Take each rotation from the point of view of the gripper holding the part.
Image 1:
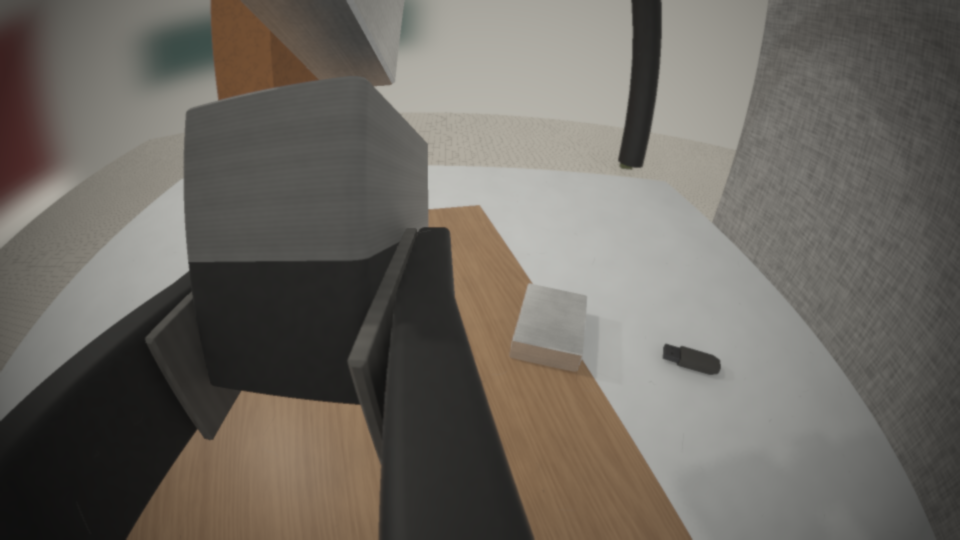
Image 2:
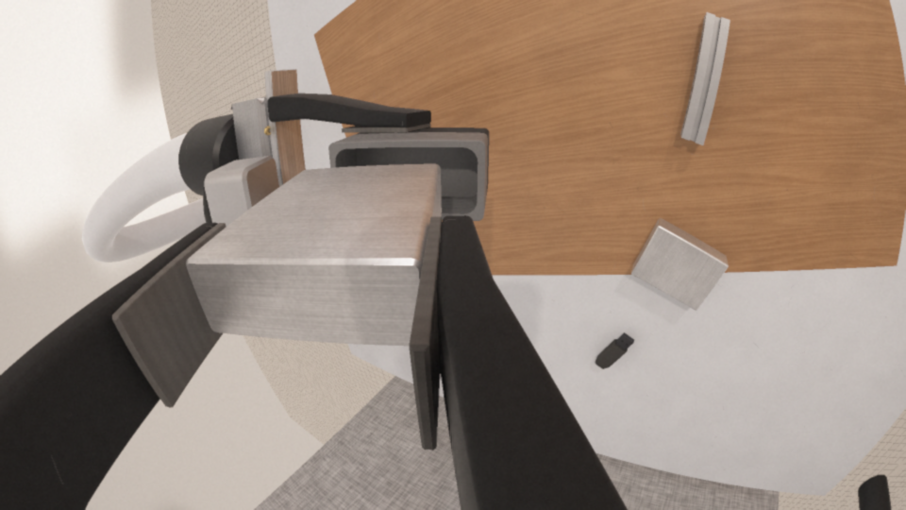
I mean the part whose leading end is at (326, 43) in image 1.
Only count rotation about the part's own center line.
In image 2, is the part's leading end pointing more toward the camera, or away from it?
Away
